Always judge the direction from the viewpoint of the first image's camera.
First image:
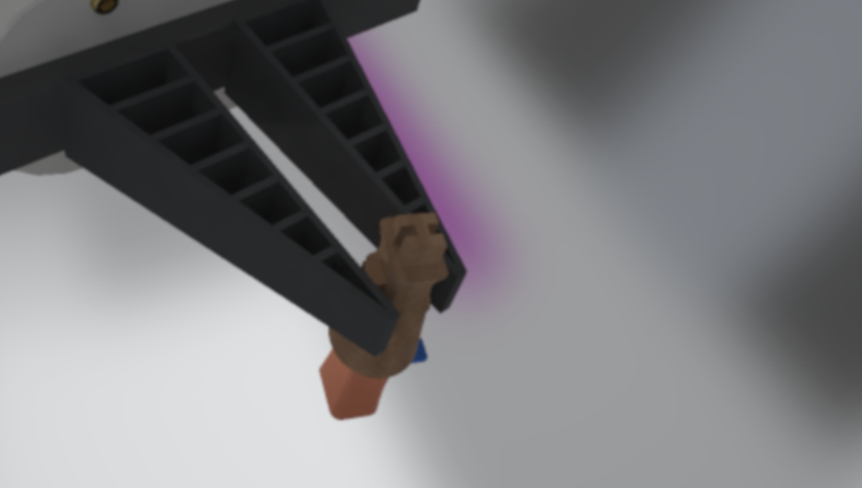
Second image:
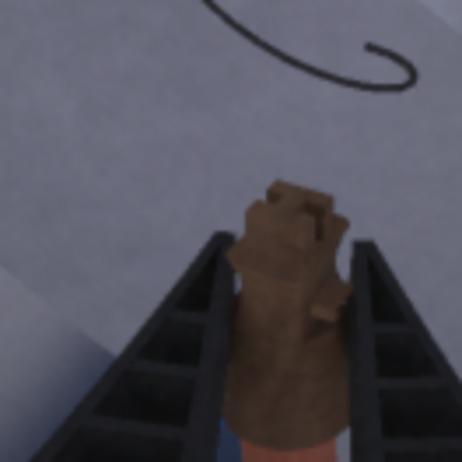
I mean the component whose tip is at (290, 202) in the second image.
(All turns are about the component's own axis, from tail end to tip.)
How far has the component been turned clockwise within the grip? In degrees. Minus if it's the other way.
+25
